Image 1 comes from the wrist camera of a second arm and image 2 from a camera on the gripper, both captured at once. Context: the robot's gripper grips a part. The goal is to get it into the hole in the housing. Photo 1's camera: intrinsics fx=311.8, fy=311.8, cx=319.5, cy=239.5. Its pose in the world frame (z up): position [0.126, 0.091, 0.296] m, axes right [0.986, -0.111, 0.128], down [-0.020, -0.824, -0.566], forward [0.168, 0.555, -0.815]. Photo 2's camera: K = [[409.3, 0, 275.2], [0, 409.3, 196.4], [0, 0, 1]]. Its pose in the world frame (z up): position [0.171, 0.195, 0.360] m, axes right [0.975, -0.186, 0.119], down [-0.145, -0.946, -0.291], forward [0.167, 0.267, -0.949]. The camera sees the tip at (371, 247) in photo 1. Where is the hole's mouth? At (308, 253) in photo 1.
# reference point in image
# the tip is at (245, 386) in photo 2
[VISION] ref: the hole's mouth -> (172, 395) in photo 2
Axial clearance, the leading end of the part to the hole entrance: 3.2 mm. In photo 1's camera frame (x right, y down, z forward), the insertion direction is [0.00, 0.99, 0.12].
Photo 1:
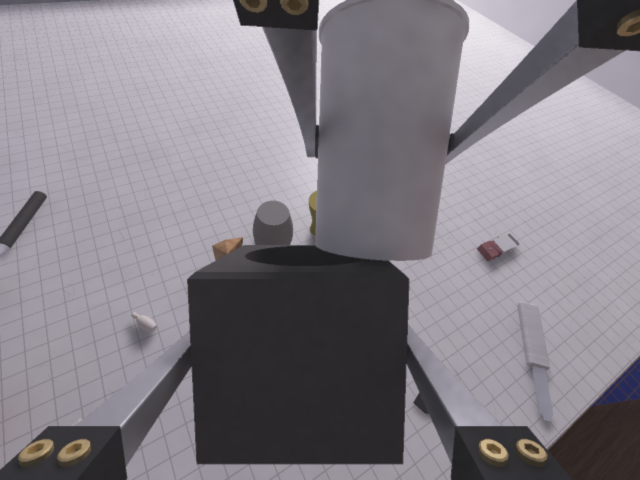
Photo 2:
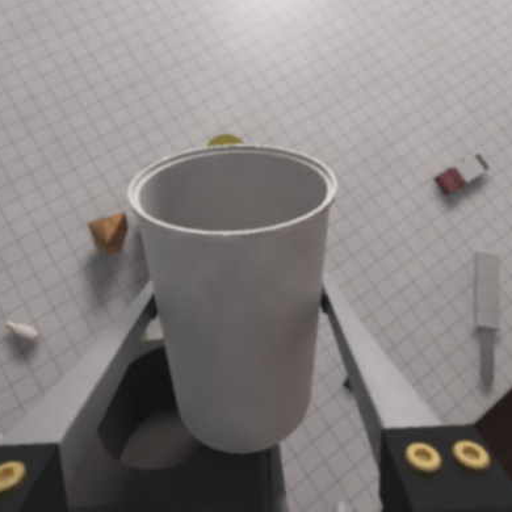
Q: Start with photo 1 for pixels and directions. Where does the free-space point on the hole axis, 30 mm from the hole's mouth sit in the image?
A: (308, 191)
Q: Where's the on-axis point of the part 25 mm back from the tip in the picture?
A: (376, 195)
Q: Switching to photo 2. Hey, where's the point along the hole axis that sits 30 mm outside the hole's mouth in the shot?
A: (159, 340)
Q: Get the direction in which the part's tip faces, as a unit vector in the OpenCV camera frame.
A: [0.00, 0.89, 0.46]
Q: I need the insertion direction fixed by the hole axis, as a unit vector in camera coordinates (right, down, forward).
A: [0.06, 0.90, 0.42]
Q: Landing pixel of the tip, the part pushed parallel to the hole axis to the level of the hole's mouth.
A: (245, 391)
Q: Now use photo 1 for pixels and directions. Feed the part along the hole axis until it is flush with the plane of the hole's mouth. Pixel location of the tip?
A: (371, 254)
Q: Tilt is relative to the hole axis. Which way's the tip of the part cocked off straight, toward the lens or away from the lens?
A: Away
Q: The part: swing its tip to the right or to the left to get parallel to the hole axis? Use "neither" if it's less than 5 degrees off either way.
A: neither
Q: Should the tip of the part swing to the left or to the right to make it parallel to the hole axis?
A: right
